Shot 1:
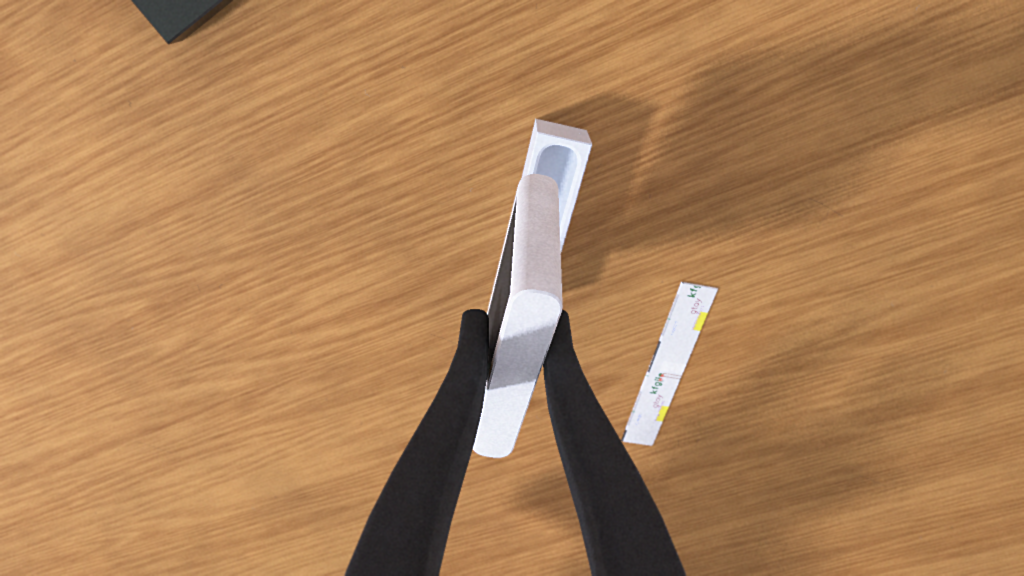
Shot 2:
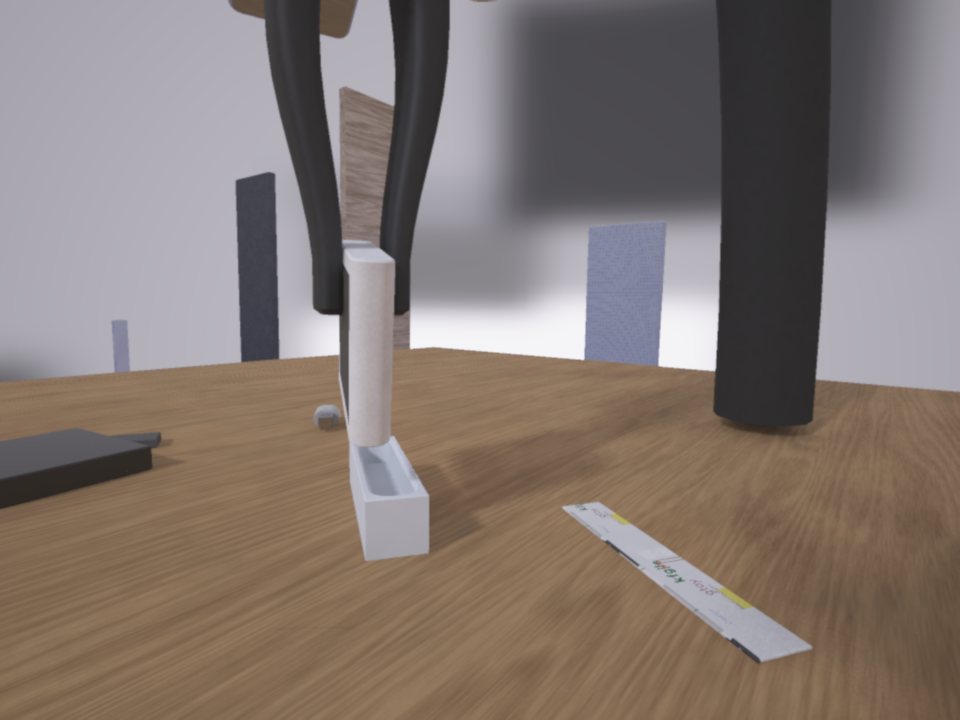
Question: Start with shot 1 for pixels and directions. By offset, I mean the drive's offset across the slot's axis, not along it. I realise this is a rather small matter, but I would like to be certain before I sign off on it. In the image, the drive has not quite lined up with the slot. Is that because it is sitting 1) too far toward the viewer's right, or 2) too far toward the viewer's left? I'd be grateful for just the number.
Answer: 2
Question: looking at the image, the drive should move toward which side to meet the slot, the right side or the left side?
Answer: the right side
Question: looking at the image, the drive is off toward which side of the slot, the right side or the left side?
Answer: the left side
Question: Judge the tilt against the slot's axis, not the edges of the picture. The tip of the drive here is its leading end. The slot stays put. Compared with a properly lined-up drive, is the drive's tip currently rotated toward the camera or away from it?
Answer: The tip is rotated 10° toward the camera.
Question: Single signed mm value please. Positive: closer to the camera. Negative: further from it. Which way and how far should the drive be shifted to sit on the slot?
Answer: -0.9
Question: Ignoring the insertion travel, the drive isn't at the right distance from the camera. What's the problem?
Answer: It's too close to the camera.
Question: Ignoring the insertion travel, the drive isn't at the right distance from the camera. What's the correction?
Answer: Move it farther from the camera.
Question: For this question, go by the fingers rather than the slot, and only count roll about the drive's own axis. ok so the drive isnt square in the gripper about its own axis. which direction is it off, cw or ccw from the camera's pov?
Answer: cw
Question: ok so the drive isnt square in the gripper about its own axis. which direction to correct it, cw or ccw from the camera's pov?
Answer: ccw
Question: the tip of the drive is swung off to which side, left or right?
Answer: right
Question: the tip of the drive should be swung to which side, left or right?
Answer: left
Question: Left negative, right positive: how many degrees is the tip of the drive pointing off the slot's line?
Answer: 3°
